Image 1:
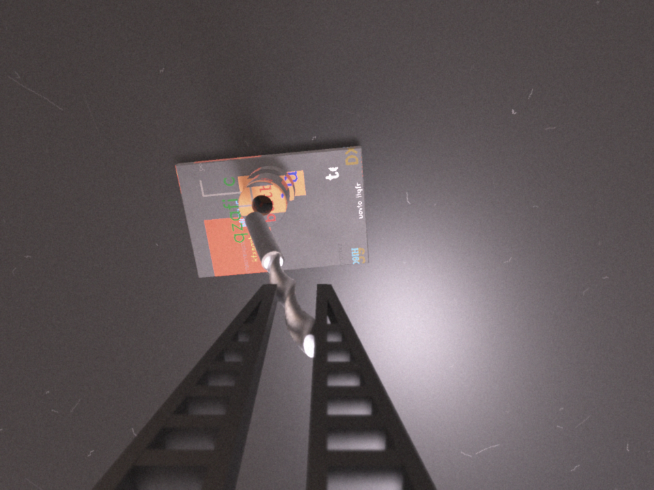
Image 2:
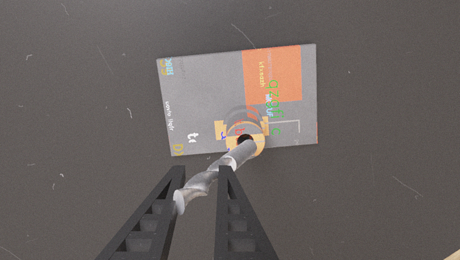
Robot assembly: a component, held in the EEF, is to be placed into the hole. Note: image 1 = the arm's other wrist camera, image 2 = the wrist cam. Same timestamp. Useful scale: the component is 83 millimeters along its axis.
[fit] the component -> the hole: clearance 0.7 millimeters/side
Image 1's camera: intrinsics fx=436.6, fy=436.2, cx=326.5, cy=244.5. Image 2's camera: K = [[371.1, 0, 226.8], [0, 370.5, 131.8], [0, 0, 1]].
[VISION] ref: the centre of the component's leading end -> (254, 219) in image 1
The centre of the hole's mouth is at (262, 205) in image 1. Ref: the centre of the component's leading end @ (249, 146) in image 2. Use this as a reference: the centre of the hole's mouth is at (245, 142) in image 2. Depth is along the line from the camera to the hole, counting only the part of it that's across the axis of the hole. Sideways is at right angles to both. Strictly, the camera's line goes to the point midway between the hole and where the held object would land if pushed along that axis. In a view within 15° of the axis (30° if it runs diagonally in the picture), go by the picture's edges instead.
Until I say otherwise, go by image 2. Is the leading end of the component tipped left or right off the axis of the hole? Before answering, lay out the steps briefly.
Leading end at (249, 146)
50 mm back along its center line: (216, 173)
If it were straight, that would be at (257, 194)
The difference has a component of 37.4 px left
At about 2.53 px/mm, that's 37.4 / 2.53 = 14.8 mm
Its rear end leans asin(14.8 / 50) = 17° that way, so its leading end points right
So: Right
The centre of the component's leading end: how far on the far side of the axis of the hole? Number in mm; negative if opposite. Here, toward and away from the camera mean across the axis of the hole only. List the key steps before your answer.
Image 2: leading end at (249, 146), hole at (245, 142)
Image 1: leading end at (254, 219), hole at (262, 205)
Let g be the gap along the axis, d the offset away from image 2's camera, and s the offset to the right in image 2
s ≈ 1.9 mm
In image 2 it looks 2.9 mm out along the axis: 0.36 g + 0.93 d - 0.01 s = 2.9
In image 1 it looks 7.1 mm out along the axis: 0.29 g - 0.74 d + 0.6 s = 7.1
Solving: g = 14.4 mm, d = -2.4 mm
So: -2.4
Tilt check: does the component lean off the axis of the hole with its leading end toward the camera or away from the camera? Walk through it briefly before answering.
Leading end at (249, 146)
50 mm back along its center line: (216, 173)
If it were straight, that would be at (257, 194)
The difference has a component of 22.3 px toward the camera
At about 2.26 px/mm, that's 22.3 / 2.26 = 9.9 mm
Its rear end leans asin(9.9 / 50) = 11° that way, so its leading end points away from the camera
So: Away
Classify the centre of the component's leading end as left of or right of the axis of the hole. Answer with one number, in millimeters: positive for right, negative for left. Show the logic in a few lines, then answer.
Leading end at (249, 146), hole at (245, 142)
Gap along the axis ≈ 14.2 mm
Pushed straight in, it lands at (248, 137)
Its miss has a component of 3.5 px right
Scale that way ≈ 1.79 px/mm
Offset = 3.5 / 1.79 = 2.0 mm
So: 2.0
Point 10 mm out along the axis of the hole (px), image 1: (259, 211)
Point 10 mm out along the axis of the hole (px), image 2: (246, 148)
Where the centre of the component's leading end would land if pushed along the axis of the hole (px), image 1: (259, 211)
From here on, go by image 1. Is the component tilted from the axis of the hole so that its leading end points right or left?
Left
